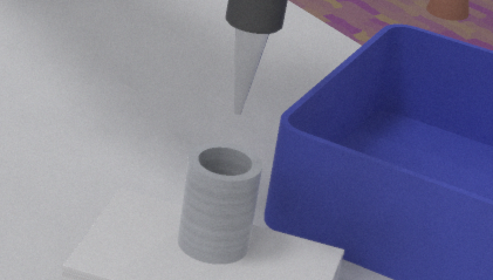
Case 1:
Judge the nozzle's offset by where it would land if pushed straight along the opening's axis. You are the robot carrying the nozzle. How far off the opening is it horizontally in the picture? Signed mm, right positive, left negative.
+1.5 mm
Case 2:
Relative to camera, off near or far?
Near
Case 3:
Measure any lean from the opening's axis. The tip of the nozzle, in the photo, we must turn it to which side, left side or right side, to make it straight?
right
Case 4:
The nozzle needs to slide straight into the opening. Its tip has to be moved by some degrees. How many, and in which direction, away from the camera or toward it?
6 degrees, away from the camera.
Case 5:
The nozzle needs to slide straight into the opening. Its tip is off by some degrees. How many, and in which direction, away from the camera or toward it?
6 degrees, toward the camera.
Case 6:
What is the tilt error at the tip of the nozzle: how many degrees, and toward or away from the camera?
6° toward the camera
